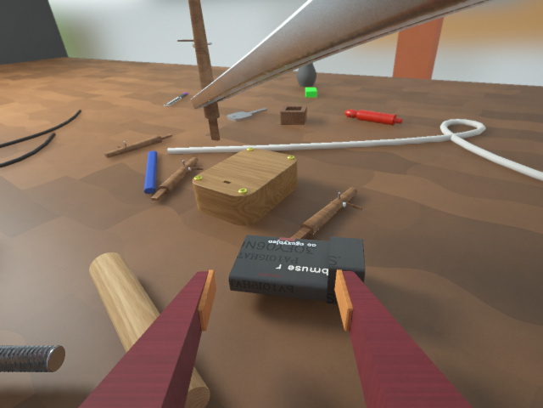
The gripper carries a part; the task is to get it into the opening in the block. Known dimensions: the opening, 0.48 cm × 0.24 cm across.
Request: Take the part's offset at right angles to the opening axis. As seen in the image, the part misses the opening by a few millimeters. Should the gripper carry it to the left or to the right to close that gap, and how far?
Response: To the right, 3 mm

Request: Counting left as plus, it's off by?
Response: 3 mm

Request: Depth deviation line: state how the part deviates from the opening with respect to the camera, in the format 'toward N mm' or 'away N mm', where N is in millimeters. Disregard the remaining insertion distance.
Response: away 2 mm

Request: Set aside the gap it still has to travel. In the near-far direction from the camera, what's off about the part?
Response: It's too far from the camera.

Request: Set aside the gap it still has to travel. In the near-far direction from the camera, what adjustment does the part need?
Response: Move it nearer the camera.
